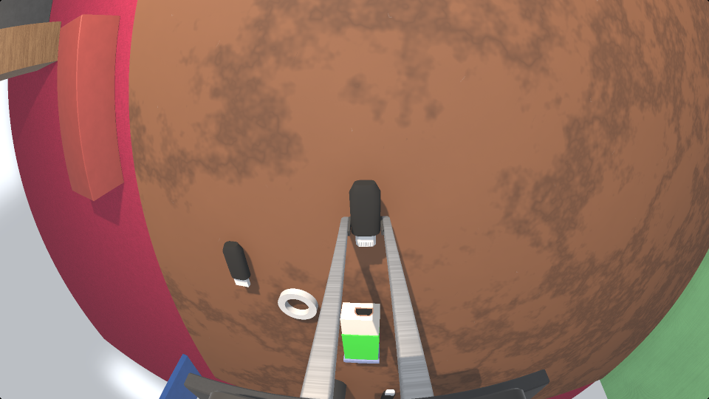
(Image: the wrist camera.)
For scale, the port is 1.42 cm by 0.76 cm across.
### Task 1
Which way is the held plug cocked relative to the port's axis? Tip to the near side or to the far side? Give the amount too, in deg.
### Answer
Far side, 2°
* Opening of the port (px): (363, 311)
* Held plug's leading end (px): (365, 243)
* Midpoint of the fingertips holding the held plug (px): (365, 218)
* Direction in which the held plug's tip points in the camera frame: [0.04, 0.88, 0.46]
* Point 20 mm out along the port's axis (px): (363, 296)
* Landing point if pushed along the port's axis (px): (366, 310)
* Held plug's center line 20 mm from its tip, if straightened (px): (365, 218)
